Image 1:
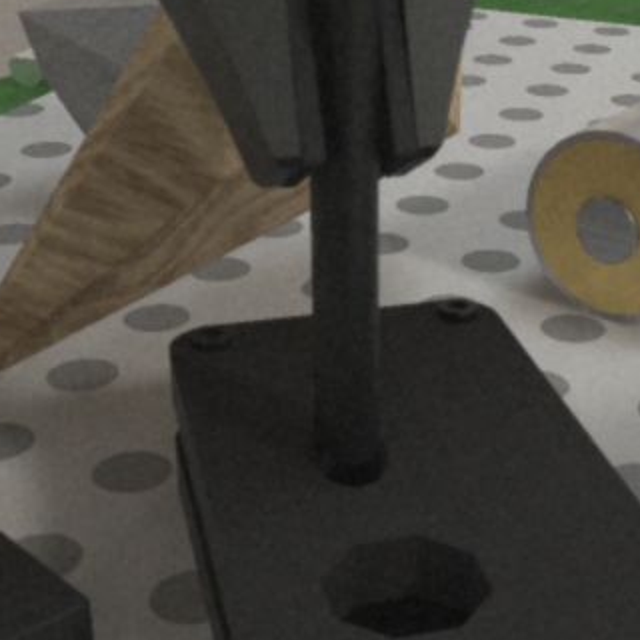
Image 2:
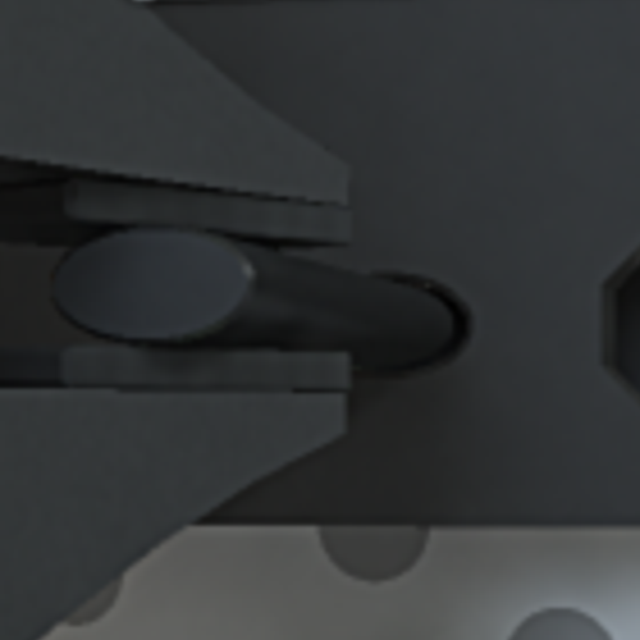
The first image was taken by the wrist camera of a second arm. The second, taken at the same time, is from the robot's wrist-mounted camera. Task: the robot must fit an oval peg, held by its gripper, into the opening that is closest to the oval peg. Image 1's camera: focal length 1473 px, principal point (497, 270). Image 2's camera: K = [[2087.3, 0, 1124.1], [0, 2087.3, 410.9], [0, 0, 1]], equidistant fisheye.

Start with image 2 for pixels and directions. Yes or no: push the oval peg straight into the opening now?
Yes. It's lined up and straight, so slide it straight in.
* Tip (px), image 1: (346, 437)
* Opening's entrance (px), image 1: (347, 452)
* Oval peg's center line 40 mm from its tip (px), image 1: (343, 91)
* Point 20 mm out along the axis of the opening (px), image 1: (344, 289)
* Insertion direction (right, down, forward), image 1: [-0.03, 0.92, 0.40]
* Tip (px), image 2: (377, 325)
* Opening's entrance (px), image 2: (386, 326)
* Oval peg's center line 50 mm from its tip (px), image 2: (161, 286)
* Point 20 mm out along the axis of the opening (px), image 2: (317, 315)
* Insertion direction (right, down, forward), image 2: [-0.10, 0.00, 0.99]
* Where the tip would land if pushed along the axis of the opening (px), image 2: (383, 326)
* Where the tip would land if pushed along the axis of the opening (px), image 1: (346, 451)
